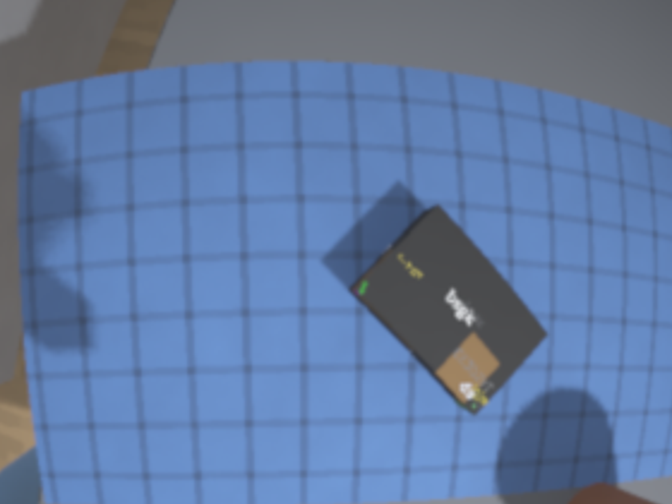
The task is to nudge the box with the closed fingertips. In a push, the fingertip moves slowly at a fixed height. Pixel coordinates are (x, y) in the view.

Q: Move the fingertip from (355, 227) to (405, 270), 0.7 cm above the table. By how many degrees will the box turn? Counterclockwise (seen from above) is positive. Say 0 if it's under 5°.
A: 0
